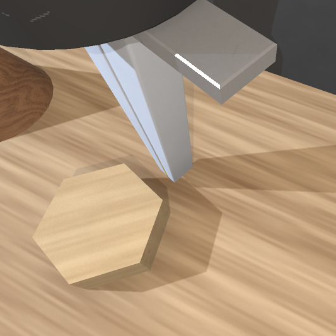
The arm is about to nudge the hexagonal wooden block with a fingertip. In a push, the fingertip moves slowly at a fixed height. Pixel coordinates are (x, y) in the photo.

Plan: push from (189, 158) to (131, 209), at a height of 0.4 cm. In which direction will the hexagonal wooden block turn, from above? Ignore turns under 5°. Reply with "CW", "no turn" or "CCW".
no turn
